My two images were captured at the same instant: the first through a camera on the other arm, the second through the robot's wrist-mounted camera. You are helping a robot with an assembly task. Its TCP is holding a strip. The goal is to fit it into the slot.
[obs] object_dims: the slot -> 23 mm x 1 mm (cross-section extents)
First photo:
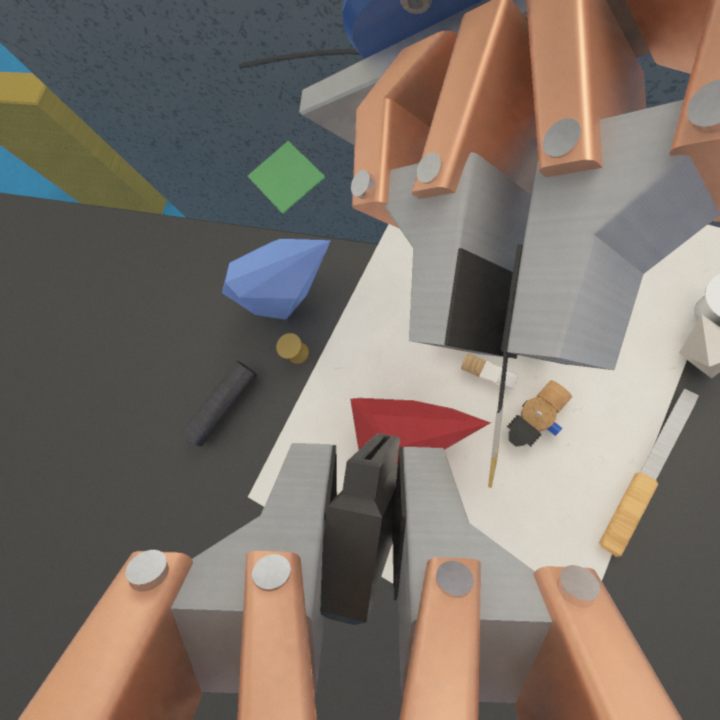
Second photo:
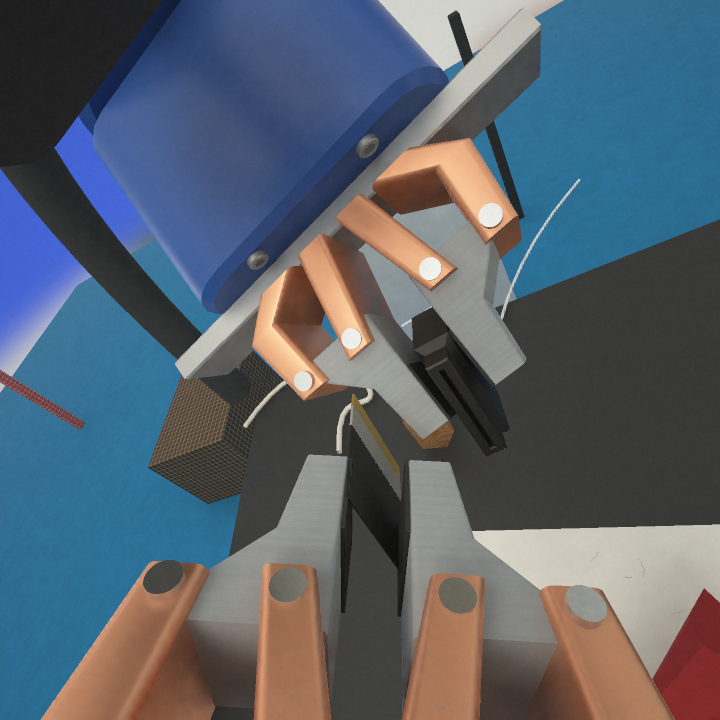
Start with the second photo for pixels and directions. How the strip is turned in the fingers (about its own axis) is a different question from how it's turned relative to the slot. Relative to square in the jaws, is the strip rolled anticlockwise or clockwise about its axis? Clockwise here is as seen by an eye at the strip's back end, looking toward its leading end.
Anticlockwise

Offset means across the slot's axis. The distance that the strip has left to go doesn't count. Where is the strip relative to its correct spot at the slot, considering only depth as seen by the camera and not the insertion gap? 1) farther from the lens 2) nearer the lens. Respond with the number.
1

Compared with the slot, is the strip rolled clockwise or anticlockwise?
Clockwise

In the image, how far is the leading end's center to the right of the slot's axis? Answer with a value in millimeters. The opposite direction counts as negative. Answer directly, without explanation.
-19.5

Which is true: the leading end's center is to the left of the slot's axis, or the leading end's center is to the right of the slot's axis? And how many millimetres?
Left, 19.5 mm
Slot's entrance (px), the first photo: x=377, y=445
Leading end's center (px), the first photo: x=493, y=471
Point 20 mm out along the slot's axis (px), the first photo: x=394, y=332
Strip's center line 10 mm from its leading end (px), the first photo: x=500, y=407
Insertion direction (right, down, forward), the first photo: [-0.14, 0.99, 0.02]
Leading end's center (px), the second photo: x=376, y=432
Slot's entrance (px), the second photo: x=468, y=411
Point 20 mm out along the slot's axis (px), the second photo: x=484, y=483
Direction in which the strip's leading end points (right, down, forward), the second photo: [0.01, -0.51, 0.86]
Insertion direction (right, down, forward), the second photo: [0.05, -0.52, 0.85]
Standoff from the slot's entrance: 0.2 mm
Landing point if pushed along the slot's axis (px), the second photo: x=376, y=432
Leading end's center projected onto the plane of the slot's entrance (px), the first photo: x=493, y=473
